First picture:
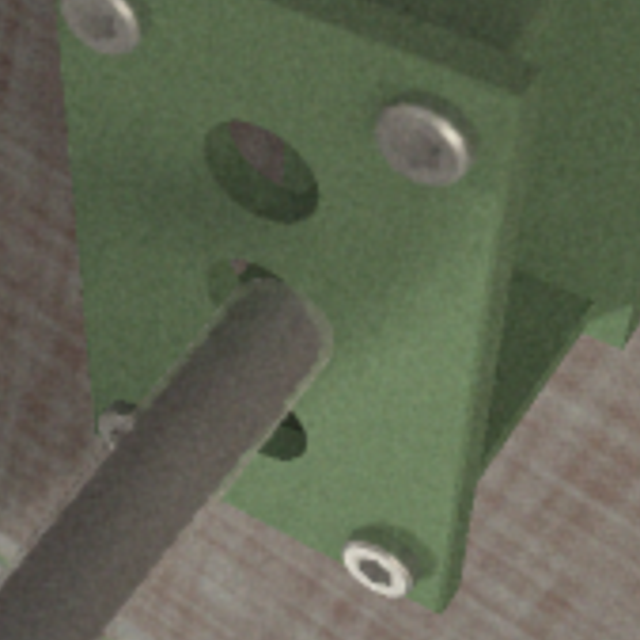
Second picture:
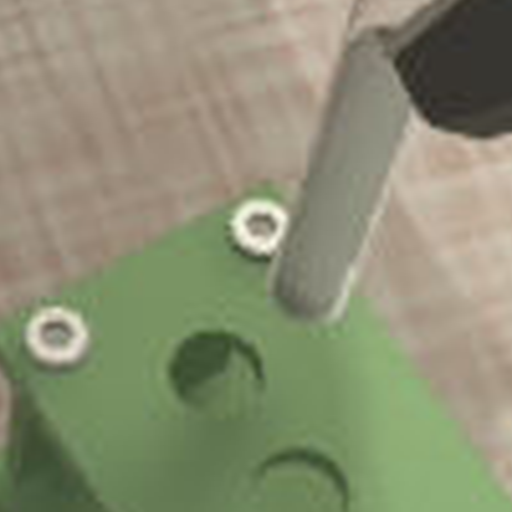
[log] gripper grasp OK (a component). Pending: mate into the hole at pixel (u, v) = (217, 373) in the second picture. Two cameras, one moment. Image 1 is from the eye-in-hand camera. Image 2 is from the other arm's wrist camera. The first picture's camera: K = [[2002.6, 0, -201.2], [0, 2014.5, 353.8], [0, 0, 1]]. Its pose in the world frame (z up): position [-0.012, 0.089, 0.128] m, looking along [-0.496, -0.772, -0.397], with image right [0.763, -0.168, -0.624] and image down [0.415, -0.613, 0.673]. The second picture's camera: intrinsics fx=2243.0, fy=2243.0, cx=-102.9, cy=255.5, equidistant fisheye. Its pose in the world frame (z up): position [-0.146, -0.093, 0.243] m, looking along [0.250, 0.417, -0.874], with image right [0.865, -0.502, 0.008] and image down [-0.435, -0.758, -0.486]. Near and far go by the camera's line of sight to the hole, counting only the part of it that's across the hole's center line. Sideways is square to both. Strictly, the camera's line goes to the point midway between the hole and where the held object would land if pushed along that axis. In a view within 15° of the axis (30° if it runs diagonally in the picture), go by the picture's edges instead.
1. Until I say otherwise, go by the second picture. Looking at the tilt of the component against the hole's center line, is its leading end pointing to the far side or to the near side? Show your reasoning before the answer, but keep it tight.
If it were straight, the component would be seen about 30° from end-on
It's seen about 28° from end-on
Its tail end leans 30 - 28 = 2° to the near side, so its leading end points to the far side
=> far side

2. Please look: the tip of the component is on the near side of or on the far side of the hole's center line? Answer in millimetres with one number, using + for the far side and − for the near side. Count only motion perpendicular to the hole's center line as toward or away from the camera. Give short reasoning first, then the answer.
The second picture: leading end at [304, 295], hole at [217, 373]
The first picture: leading end at [288, 316], hole at [260, 173]
Let g be the gap along the axis, d the offset away from the second picture's camera, and s the offset to the right in the second picture
s ≈ 5.9 mm
In the second picture it looks 9.9 mm out along the axis: 0.46 g + 0.89 d - 0.02 s = 9.9
In the first picture it looks 6.5 mm out along the axis: 0.81 g - 0.53 d + 0.25 s = 6.5
Solving: g = 10.1 mm, d = 6.0 mm
=> 6.0

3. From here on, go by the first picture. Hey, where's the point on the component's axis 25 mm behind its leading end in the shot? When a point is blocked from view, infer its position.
[81, 572]

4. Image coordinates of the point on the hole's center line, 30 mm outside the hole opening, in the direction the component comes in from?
[26, 453]

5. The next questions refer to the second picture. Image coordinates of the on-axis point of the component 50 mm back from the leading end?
[402, 16]

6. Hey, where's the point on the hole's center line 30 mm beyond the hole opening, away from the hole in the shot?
[260, 226]

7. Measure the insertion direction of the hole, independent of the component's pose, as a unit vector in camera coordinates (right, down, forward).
[-0.01, 0.49, 0.87]

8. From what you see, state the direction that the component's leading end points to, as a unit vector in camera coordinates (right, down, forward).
[0.00, 0.46, 0.89]

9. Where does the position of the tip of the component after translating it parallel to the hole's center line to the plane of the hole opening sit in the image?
[287, 341]

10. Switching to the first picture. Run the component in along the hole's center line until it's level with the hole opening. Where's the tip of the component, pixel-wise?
[361, 223]
